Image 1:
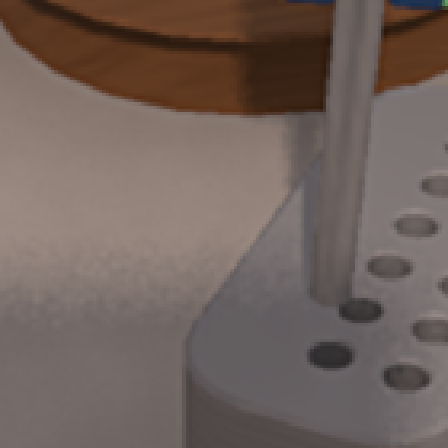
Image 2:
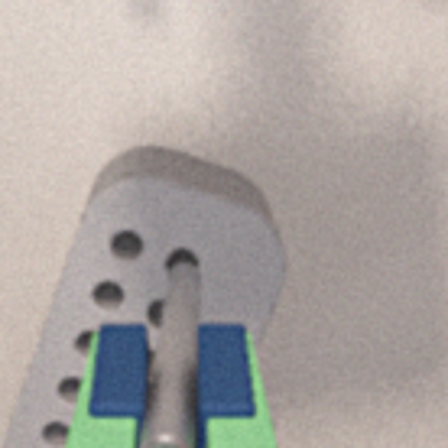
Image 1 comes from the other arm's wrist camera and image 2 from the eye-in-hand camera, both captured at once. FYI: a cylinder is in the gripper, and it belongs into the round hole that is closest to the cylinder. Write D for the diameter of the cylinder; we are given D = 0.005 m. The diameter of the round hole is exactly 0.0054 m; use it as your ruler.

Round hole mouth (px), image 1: (330, 352)
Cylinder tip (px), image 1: (330, 295)
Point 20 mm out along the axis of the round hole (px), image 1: (337, 218)
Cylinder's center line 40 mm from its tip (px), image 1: (358, 22)
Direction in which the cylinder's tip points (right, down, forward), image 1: [0.00, 0.70, 0.71]
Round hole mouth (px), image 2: (181, 264)
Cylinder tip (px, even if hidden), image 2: (184, 277)
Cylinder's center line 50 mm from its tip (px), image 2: (173, 385)
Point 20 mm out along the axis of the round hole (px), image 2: (183, 307)
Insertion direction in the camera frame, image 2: [-0.01, -0.08, 1.00]
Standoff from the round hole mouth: 9.7 mm
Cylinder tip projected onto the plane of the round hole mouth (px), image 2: (183, 258)
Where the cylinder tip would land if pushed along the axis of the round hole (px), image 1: (327, 358)
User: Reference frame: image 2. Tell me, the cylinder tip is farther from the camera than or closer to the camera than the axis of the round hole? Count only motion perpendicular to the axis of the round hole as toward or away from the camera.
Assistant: Closer
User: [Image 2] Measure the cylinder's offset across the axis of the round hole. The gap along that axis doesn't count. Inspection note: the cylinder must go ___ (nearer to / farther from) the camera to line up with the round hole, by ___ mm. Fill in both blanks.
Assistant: Farther from, 1.2 mm
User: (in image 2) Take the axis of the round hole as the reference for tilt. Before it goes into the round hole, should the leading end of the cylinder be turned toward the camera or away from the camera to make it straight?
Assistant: toward
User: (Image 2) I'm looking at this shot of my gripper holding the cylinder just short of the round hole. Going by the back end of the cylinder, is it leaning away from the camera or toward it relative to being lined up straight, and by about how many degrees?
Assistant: Toward the camera, 6°
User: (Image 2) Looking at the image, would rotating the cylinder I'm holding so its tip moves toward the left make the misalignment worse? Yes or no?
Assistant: No
